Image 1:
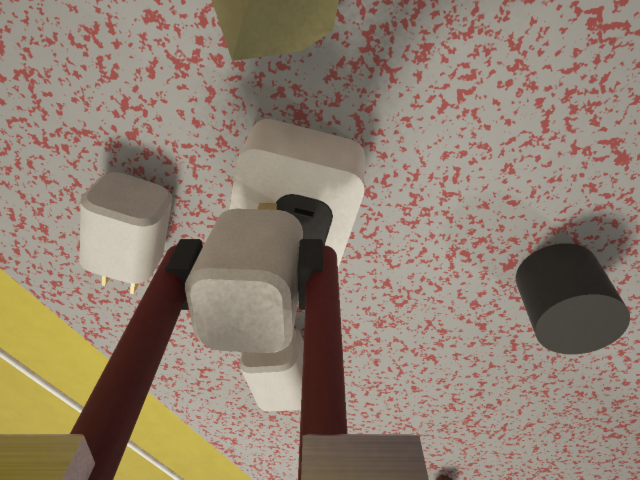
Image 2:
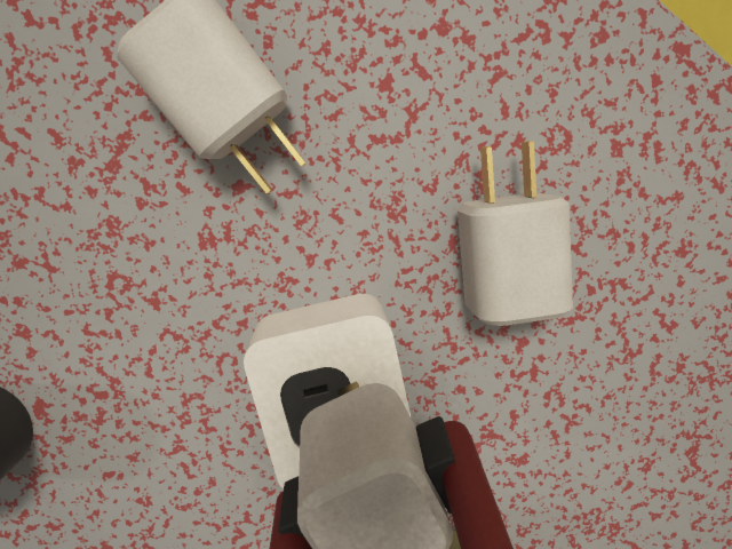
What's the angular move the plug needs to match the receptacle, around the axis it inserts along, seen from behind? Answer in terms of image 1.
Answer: 14 degrees clockwise
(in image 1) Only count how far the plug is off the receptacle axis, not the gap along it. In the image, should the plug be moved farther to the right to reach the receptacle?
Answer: Yes
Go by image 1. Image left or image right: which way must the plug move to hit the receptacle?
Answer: Image right
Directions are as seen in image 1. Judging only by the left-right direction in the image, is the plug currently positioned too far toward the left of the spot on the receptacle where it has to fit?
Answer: Yes
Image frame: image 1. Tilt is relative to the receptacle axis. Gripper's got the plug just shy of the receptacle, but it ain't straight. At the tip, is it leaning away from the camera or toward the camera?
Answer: Away
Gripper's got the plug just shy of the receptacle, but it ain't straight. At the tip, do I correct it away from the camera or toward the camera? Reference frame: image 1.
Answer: Toward
